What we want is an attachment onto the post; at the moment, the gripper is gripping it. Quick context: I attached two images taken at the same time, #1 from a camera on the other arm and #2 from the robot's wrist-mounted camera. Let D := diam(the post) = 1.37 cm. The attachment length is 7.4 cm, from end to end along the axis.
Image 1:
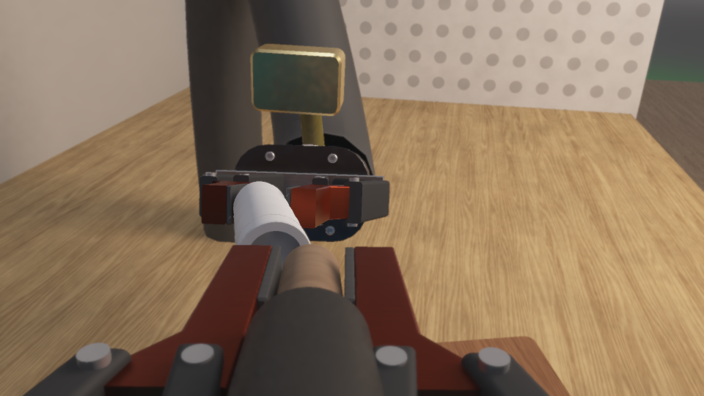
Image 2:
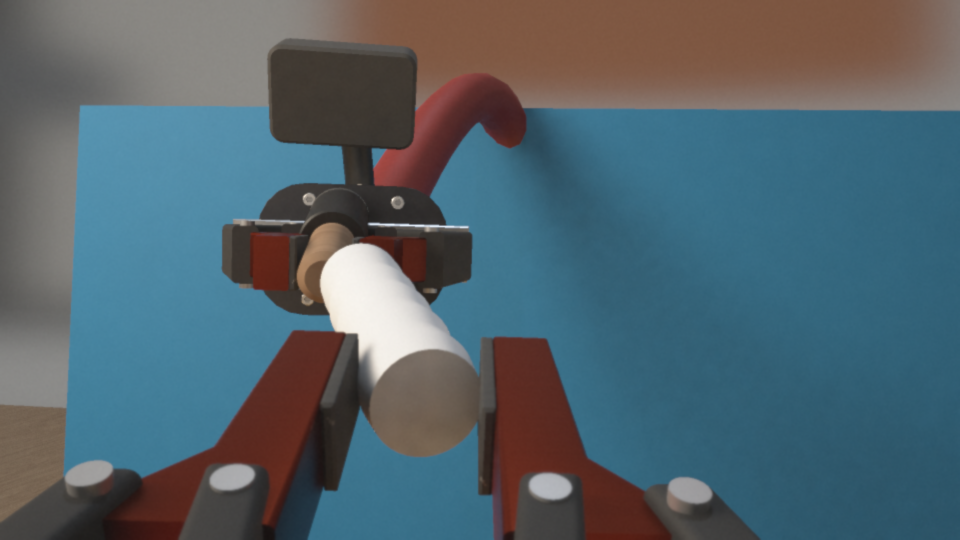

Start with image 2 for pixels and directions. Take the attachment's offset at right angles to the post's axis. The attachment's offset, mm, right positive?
9.1 mm
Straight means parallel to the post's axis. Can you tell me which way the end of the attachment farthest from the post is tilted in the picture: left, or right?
Right
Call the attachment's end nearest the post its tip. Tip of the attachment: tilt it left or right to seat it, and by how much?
Right by 8.9°
